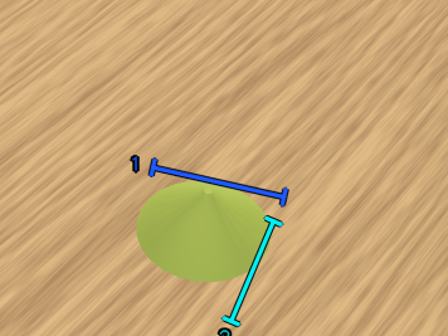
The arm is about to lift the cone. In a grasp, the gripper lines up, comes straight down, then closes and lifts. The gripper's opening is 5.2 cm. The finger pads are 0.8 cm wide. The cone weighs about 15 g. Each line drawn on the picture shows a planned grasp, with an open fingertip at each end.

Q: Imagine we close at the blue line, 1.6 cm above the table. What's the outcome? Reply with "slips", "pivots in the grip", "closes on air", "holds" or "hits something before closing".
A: slips
